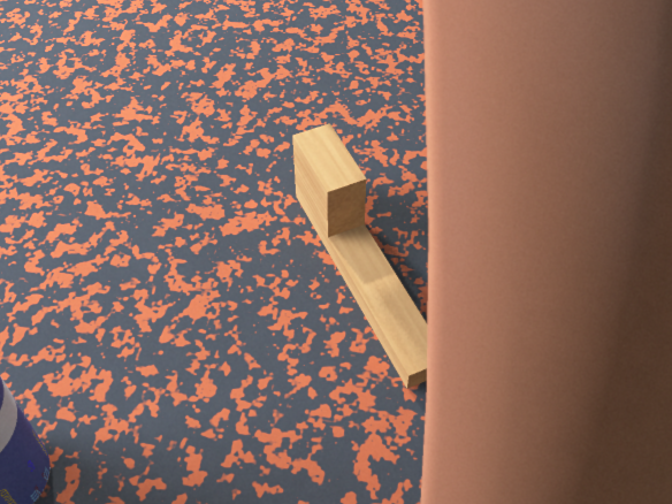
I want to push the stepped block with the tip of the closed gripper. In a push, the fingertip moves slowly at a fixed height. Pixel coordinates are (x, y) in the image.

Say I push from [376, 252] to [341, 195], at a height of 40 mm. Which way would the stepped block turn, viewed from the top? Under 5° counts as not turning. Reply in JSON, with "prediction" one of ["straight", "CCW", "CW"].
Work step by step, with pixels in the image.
In the image, it goes mostly up.
The center of mass is at [347, 226]. Projected to the push's height, it's at [347, 206].
The push's line passes through the center of mass.
Pushing up, through the center of mass, slides it with almost no turn.
Answer: {"prediction": "straight"}
